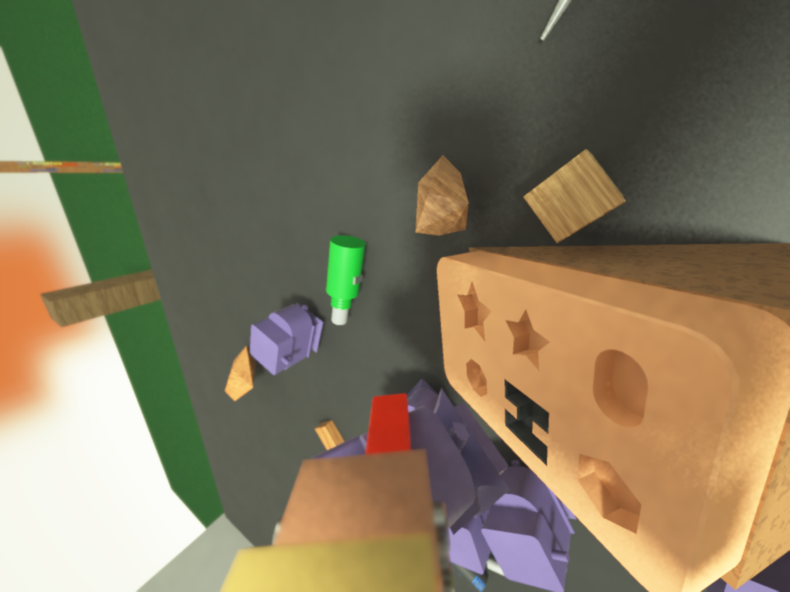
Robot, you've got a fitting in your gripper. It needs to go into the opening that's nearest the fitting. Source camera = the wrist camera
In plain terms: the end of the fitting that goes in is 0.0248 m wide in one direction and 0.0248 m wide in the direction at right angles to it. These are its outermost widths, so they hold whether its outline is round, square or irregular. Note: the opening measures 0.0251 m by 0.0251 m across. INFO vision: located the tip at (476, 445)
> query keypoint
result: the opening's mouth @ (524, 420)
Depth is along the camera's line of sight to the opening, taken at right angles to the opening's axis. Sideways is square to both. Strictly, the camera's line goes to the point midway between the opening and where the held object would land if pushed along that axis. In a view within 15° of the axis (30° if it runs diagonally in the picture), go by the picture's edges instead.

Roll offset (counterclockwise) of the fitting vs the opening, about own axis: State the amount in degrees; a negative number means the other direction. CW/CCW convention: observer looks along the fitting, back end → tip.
-28.3

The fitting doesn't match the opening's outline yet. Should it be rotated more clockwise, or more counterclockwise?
It should be rotated more counterclockwise.

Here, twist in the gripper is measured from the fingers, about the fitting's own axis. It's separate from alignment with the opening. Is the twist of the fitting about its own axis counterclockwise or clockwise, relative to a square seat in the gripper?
clockwise

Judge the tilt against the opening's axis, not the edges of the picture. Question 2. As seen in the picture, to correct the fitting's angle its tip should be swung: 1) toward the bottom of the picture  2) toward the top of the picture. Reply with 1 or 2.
1

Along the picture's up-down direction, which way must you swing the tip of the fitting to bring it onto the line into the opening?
Downward

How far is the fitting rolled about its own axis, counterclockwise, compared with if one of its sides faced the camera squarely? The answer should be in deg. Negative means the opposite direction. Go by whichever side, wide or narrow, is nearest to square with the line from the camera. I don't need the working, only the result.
10.3

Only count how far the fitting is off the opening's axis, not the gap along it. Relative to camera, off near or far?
Near

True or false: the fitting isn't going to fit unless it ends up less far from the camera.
False
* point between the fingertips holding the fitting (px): (400, 476)
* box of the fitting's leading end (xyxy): [454, 404, 505, 485]
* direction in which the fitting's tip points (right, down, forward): [0.88, -0.28, 0.37]
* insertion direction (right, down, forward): [0.94, -0.20, 0.28]
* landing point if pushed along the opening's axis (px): (539, 420)
